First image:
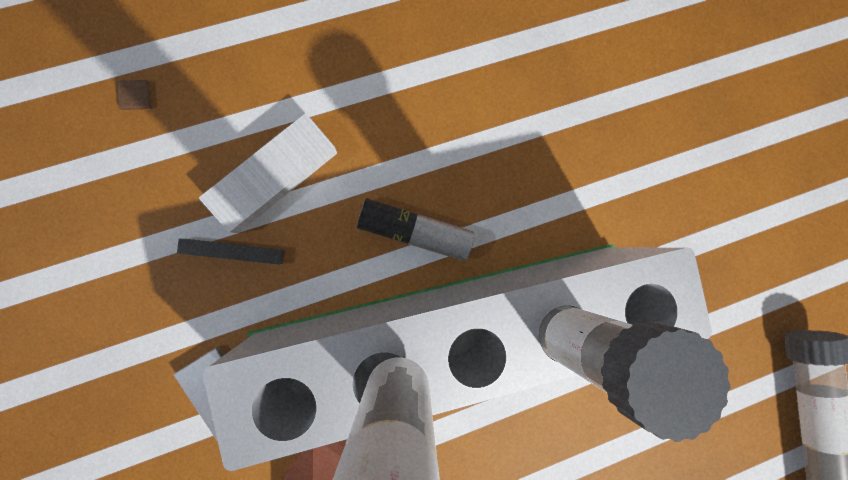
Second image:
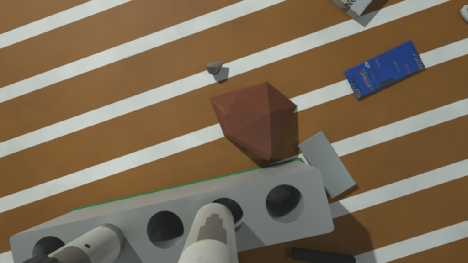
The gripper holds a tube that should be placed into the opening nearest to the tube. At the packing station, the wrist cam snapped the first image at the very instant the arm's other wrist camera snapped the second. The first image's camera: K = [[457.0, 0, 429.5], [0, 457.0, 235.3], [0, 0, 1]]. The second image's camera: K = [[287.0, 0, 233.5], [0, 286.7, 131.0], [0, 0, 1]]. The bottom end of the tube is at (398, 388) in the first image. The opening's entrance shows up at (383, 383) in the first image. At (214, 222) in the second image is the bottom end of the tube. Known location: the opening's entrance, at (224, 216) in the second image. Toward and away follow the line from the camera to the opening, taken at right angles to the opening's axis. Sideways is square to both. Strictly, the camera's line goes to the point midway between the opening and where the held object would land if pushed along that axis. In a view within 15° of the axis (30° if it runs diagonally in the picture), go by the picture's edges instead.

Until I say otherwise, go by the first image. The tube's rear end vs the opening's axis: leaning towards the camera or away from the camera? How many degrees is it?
Towards, 1°

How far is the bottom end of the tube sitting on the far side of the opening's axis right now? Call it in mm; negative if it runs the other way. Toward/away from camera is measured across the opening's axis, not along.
0.0

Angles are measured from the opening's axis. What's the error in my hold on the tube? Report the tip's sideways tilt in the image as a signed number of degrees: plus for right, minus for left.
5°

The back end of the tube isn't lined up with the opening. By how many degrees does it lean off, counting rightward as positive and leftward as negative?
-5°

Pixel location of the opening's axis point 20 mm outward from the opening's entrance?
(384, 398)

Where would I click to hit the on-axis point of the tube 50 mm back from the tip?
(392, 441)

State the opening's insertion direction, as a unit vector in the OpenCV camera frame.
[-0.12, 0.02, 0.99]

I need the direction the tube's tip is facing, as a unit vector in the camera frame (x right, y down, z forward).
[-0.03, 0.03, 1.00]

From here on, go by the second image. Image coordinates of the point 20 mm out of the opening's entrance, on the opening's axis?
(221, 225)

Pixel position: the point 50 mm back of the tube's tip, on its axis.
(210, 253)

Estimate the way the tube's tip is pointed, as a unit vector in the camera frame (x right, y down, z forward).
[-0.03, 0.03, 1.00]

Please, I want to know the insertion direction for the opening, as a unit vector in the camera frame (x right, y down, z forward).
[0.05, 0.03, 1.00]

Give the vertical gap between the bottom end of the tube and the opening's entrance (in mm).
10.0 mm

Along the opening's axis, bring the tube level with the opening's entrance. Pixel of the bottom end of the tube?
(216, 217)

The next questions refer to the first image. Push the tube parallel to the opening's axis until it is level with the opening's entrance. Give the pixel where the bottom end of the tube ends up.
(397, 380)

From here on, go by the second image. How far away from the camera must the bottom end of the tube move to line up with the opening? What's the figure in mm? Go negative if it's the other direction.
-2.7

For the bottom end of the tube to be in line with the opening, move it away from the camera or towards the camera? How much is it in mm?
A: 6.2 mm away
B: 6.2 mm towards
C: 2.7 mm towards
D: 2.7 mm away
C
